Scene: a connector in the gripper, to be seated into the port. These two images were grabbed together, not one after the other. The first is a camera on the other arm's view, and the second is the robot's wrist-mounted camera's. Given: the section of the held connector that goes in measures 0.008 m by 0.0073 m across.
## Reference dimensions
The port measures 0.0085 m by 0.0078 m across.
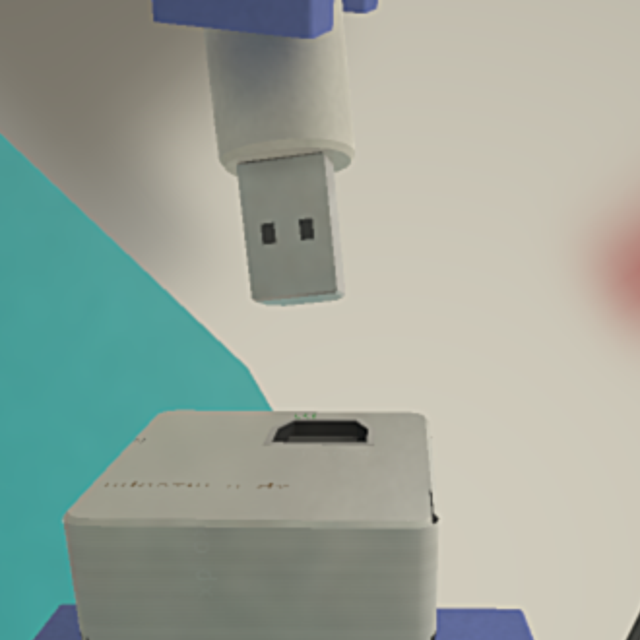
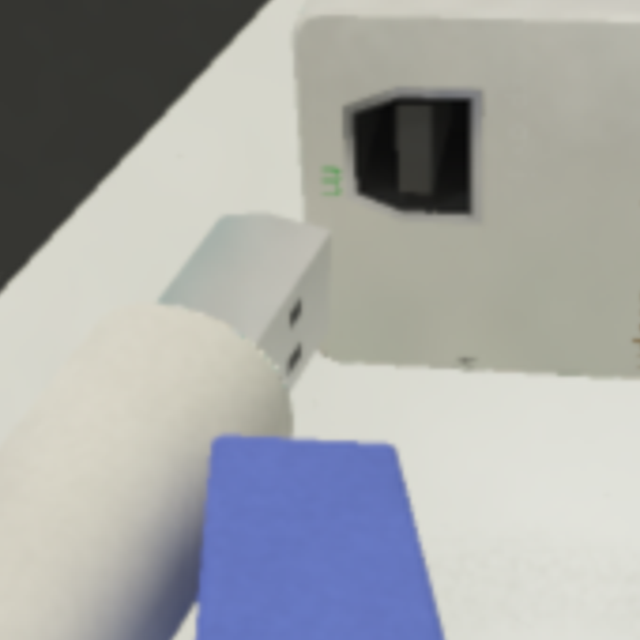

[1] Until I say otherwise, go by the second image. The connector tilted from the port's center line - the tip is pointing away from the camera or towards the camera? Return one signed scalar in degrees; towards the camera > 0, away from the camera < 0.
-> 9
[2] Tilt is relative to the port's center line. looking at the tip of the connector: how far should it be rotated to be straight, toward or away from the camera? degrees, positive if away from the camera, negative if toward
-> +9°
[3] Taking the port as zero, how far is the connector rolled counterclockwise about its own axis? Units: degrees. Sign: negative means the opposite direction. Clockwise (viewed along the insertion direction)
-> -6
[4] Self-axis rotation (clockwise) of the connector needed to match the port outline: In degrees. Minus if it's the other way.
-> -6
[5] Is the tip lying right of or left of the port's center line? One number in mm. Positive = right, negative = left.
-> -6
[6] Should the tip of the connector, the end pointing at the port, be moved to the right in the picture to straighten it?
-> No
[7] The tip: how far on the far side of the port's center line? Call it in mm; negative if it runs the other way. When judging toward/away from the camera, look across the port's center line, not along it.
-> 4
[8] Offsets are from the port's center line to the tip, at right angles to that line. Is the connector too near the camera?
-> No
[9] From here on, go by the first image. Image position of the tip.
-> (303, 300)
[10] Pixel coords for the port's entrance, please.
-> (322, 431)
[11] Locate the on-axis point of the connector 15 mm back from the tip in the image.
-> (285, 130)
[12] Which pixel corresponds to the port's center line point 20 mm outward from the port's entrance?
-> (316, 197)
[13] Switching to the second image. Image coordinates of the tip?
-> (276, 264)
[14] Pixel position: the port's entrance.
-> (413, 155)
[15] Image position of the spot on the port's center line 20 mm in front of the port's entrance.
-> (365, 324)
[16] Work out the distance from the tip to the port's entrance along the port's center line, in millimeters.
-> 11
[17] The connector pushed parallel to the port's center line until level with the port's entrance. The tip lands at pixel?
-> (308, 180)
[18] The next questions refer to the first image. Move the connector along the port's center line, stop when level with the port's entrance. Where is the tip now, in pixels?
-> (306, 411)
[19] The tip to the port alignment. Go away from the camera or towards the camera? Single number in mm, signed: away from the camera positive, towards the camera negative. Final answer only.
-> -7
